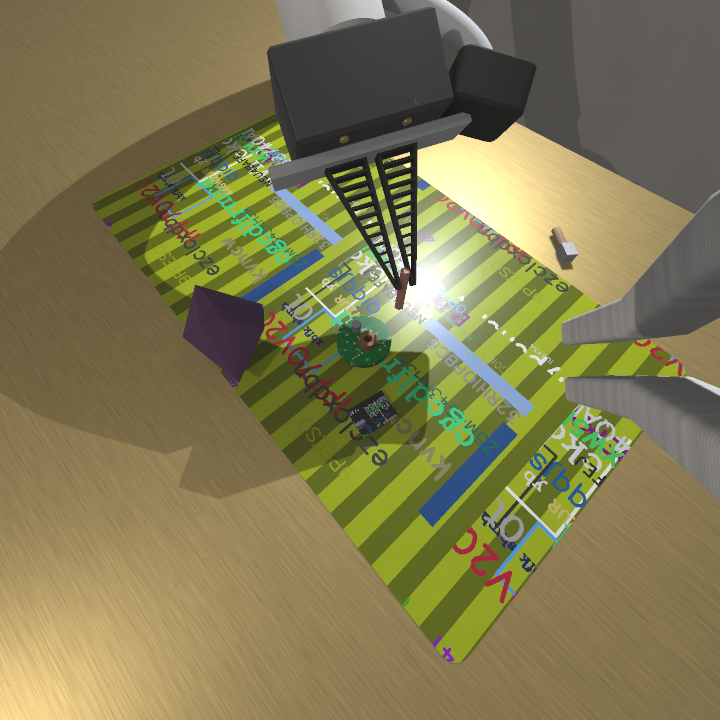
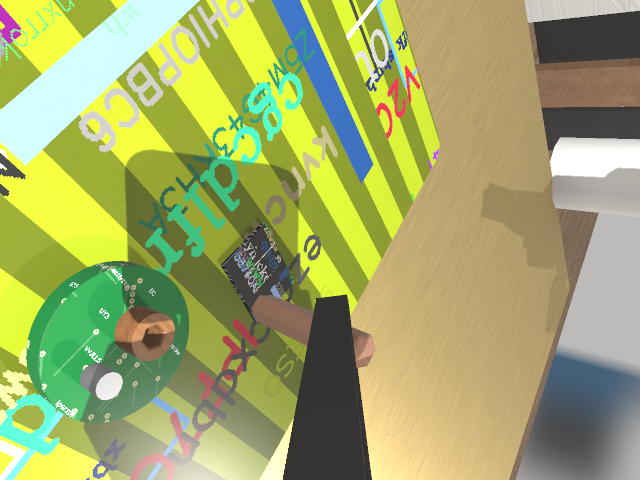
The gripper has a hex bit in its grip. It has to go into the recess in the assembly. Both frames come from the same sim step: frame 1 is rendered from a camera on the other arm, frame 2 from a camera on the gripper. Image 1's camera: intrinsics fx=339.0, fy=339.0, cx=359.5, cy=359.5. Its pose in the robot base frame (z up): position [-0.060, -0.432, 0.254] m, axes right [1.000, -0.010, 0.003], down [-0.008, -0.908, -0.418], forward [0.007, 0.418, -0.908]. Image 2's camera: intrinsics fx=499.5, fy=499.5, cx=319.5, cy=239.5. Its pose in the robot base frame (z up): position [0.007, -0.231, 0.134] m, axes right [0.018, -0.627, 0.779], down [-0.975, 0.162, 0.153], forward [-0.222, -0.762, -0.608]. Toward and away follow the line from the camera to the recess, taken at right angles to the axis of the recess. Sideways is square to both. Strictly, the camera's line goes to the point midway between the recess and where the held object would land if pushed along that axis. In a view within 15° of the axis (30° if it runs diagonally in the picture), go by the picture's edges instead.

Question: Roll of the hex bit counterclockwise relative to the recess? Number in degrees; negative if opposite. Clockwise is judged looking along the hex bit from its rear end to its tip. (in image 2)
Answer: -15
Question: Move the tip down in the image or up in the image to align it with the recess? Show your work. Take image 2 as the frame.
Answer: Tip at [262, 307], recess at [154, 337]
Gap along the axis ≈ 43.6 mm
Pushed straight in, it lands at [148, 269]
Its miss has a component of 60.7 px up in the image
Scale that way ≈ 3.74 px/mm
Offset = 60.7 / 3.74 = 16.2 mm
So: Down
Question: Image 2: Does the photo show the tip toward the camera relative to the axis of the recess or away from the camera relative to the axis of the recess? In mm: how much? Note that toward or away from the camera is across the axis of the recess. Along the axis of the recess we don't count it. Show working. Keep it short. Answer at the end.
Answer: Image 2: tip at [262, 307], recess at [154, 337]
Image 1: tip at [398, 307], recess at [368, 338]
Let g be the gap along the axis, d the offset away from image 2's camera, and s the offset downward in image 2
s ≈ -16.2 mm
In image 2 it looks 17.3 mm out along the axis: 0.62 g + 0.78 d + 0.07 s = 17.3
In image 1 it looks 22.2 mm out along the axis: 0.48 g - 0.76 d + 0.44 s = 22.2
Solving: g = 43.6 mm, d = -11.0 mm
So: Toward, 11.0 mm
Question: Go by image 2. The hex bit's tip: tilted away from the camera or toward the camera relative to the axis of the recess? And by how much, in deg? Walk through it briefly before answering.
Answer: If it were straight, the hex bit would be seen about 48° from end-on
It's seen about 37° from end-on
Its rear end leans 48 - 37 = 11° toward the camera, so its tip points away from the camera
So: Away, 11°
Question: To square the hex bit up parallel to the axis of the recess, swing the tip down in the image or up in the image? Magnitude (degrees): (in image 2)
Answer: Down, 4°
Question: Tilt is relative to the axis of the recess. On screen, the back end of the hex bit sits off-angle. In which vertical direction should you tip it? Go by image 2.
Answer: Up
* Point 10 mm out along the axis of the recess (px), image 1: [368, 332]
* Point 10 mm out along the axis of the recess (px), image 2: [175, 347]
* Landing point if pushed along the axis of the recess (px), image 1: [392, 337]
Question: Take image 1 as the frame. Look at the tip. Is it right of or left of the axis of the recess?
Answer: Right
